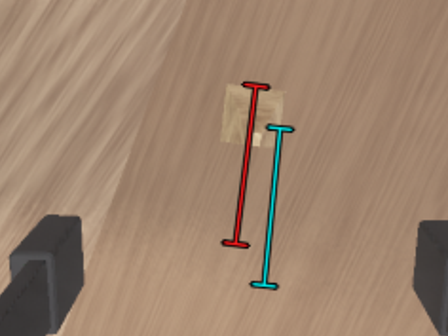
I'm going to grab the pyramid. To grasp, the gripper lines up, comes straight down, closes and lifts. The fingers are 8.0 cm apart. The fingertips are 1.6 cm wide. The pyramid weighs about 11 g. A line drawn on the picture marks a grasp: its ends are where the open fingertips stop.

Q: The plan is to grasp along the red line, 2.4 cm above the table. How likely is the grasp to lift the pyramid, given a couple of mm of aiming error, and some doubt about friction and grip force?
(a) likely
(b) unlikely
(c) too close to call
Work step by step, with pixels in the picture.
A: Open fingertips: (235, 244) and (255, 85)
Way in: clear.
The fingers overlap it by 2.4 cm from their tips.
Width at the pads: 1.7 cm
Once gripped, the pads press on it about 15° from head-on.
Weight: about 11 g
Center of mass: (252, 122), 0.1 cm horizontally from the middle of where it's gripped
The pads can hold that.
Answer: a
